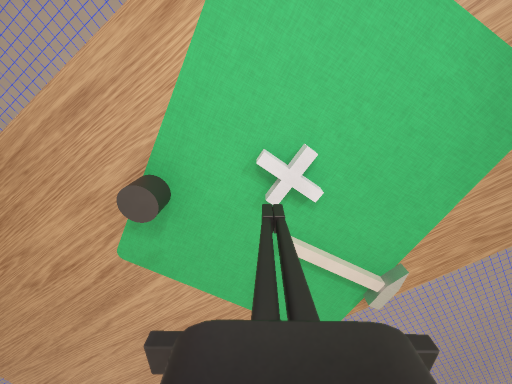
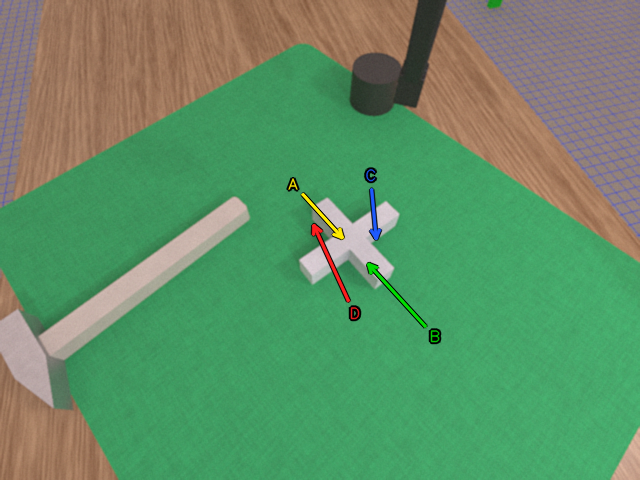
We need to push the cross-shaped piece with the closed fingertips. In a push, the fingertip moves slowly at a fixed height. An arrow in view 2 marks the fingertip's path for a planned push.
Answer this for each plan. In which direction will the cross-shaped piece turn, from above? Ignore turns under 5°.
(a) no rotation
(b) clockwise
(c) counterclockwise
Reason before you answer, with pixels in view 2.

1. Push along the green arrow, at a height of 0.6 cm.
Center of mass: [350, 241]
Path: [425, 326] to [368, 264]
The line of the push goes through the center of mass.
That leaves almost no lever to turn it.
Answer: a
